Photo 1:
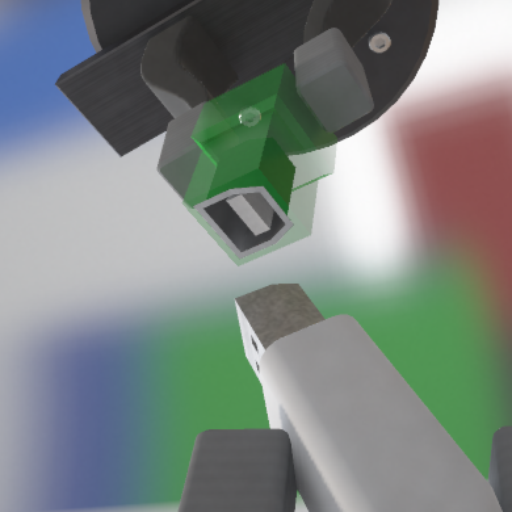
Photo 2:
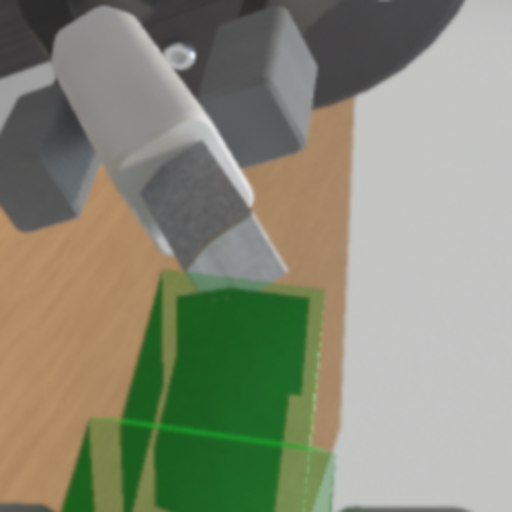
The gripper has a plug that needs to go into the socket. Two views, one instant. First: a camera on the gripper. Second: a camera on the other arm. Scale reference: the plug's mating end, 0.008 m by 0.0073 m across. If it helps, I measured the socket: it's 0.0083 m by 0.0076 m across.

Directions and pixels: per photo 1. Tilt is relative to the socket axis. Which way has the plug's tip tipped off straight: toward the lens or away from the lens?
Away from the lens, by 17.0°.
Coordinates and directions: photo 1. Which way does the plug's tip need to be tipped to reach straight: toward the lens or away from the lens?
Toward the lens, by 17.0°.
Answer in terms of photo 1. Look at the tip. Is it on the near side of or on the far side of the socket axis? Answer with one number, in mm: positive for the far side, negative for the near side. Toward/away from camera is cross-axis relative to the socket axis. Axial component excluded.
2.4
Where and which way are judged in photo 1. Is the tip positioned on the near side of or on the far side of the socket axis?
far side
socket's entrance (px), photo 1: (247, 219)
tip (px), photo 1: (270, 314)
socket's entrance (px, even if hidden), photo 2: (240, 339)
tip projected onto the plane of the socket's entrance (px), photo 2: (211, 384)
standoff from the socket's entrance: 12.2 mm
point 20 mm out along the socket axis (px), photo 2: (272, 163)
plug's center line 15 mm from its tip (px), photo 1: (326, 399)
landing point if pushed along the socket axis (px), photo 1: (283, 240)
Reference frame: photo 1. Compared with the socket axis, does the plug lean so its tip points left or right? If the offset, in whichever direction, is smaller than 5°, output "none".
left
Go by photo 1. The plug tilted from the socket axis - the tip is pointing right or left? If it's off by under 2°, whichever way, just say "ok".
left
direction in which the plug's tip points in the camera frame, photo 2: [0.35, 0.41, -0.84]
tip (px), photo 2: (234, 267)
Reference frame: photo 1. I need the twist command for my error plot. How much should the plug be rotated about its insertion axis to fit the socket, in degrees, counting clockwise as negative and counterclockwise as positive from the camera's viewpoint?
26.2°
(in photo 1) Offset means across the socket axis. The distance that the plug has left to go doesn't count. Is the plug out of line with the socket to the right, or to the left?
right
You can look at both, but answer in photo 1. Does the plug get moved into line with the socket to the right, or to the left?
left
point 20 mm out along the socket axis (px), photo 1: (215, 348)
